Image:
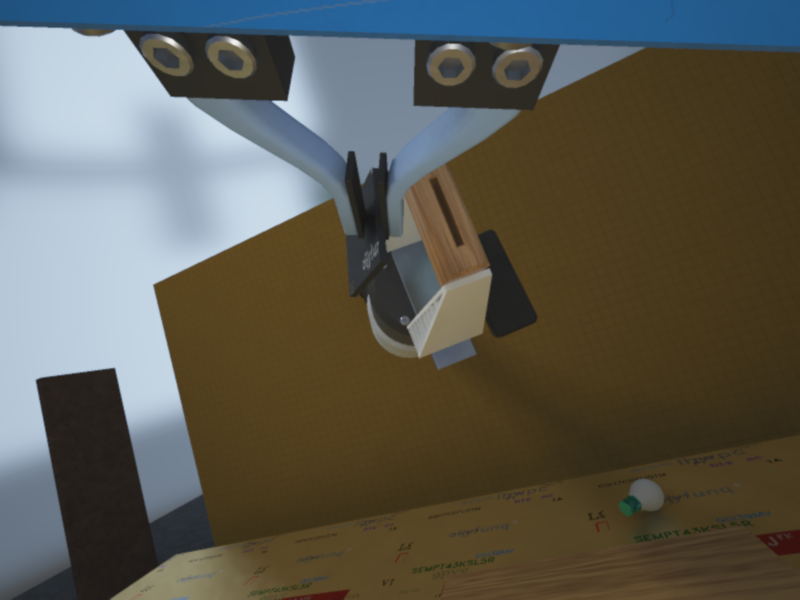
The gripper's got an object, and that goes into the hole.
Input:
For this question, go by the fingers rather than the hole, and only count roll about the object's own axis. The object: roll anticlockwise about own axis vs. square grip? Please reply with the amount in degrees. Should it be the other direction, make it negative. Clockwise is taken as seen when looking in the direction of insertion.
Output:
9
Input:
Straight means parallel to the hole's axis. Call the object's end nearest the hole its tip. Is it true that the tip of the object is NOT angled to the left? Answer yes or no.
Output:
no
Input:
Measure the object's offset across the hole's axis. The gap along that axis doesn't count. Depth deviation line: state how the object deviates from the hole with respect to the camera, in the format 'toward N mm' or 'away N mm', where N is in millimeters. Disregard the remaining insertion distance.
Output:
toward 23.5 mm
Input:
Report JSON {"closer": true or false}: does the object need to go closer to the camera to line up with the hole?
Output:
{"closer": false}
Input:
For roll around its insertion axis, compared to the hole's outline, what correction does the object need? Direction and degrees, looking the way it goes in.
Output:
Counterclockwise 17°
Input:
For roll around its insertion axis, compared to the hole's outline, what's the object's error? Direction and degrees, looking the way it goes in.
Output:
Clockwise 17°
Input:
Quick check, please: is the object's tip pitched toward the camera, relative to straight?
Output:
Yes
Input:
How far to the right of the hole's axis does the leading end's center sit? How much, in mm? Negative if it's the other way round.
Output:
-27.0
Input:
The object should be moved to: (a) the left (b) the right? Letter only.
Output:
b
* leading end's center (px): (350, 259)
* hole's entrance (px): (447, 211)
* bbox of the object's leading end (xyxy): [344, 222, 356, 297]
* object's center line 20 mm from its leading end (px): (366, 233)
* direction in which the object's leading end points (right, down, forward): [-0.33, 0.24, 0.91]
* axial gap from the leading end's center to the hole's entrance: 4.0 mm
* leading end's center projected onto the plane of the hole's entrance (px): (351, 262)
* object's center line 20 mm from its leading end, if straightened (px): (345, 240)
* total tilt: 17°
